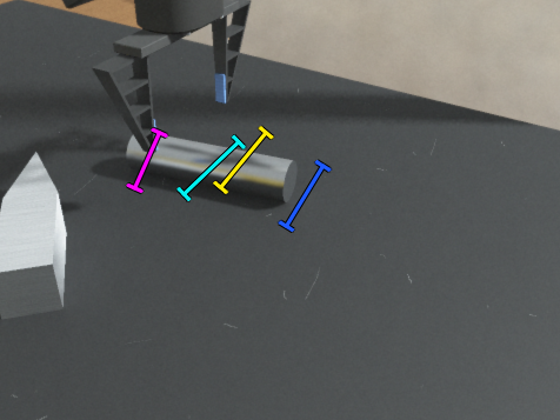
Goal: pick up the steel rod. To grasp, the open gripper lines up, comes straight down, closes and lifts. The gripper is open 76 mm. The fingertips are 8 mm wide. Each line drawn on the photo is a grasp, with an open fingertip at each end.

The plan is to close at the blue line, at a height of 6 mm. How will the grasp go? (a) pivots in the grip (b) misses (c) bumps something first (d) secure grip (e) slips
b
